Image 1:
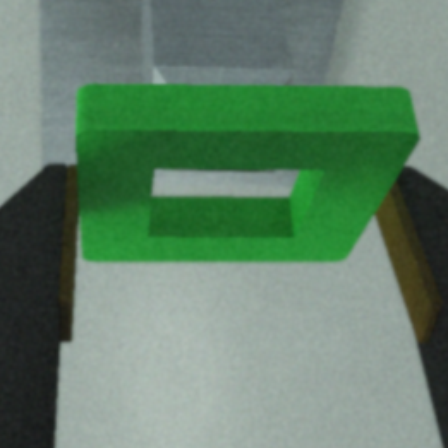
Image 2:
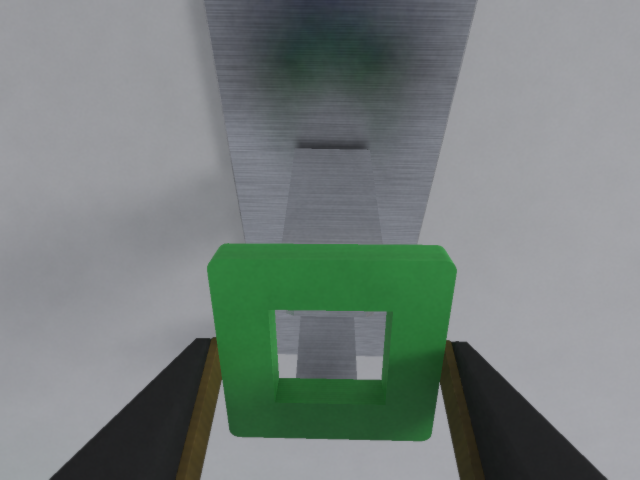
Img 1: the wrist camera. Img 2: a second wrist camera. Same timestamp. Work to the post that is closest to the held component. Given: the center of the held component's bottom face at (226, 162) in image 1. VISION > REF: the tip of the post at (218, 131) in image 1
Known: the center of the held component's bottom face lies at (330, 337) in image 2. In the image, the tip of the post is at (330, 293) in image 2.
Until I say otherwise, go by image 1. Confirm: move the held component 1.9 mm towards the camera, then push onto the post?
No. That move goes the wrong way. Swing the held component's rear end 3° right and 19° towards the camera, pivoting on its leading end. Move the held component 1.9 mm away from the camera. Then push it straight on.

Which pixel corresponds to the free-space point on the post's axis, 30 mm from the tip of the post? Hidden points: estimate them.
(243, 309)

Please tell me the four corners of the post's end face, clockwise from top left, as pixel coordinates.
(168, 87), (280, 90), (265, 172), (161, 169)

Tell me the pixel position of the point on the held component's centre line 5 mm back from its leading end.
(229, 198)

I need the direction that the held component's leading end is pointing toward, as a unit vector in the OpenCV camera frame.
[-0.01, -0.83, 0.56]

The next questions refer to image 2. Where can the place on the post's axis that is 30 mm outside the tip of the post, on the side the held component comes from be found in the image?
(330, 464)

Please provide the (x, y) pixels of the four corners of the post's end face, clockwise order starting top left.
(291, 267), (372, 268), (365, 317), (294, 315)

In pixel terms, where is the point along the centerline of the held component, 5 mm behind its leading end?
(330, 355)

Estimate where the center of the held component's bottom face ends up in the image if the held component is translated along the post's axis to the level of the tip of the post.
(330, 300)

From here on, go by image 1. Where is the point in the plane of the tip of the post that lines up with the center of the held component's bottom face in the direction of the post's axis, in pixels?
(220, 120)

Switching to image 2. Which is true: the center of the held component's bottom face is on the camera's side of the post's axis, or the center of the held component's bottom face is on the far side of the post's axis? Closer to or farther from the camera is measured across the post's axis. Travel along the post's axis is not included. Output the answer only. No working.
Far side

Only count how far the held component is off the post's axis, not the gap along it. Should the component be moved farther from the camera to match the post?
No
